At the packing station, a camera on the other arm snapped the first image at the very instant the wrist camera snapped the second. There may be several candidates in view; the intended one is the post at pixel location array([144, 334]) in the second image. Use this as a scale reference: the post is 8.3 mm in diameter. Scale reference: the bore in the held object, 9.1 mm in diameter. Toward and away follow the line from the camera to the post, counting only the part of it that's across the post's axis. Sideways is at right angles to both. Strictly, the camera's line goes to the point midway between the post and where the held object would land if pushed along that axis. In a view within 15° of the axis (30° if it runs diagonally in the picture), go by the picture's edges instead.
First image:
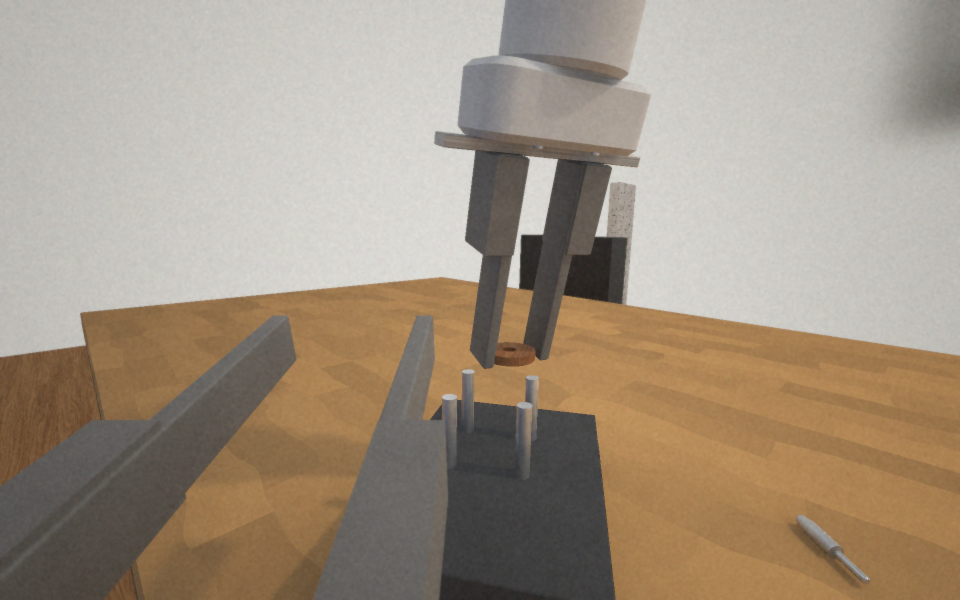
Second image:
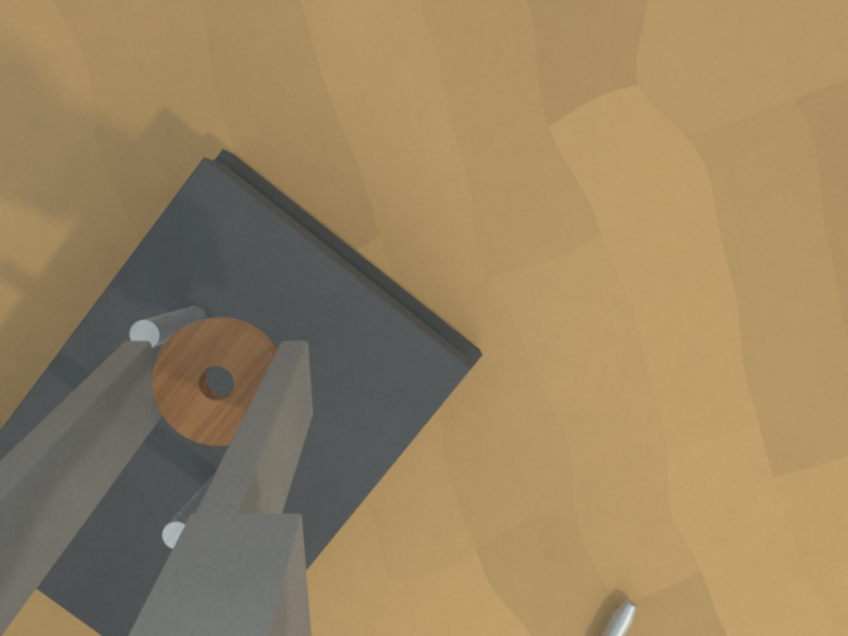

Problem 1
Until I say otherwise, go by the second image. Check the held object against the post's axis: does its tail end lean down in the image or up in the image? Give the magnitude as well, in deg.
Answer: 0°

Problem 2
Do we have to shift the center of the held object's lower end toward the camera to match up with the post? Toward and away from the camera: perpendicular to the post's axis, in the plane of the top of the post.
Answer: No

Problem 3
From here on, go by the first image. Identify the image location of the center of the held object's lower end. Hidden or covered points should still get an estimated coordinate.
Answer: (509, 358)

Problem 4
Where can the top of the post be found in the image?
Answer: (468, 371)

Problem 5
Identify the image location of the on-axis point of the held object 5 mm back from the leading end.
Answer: (509, 350)

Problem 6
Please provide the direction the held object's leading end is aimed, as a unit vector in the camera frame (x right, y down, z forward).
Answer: [-0.02, 0.98, 0.18]

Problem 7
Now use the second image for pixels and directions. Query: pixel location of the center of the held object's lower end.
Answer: (223, 378)

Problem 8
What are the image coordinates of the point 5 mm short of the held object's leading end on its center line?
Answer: (217, 382)

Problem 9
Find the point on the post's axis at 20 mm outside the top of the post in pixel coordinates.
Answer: (111, 345)

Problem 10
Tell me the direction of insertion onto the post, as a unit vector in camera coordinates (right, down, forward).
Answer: [0.00, -0.11, 0.99]

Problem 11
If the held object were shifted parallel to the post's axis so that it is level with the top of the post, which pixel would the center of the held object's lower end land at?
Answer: (233, 372)

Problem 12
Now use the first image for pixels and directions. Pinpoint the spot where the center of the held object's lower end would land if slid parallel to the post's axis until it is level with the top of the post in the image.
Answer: (508, 371)
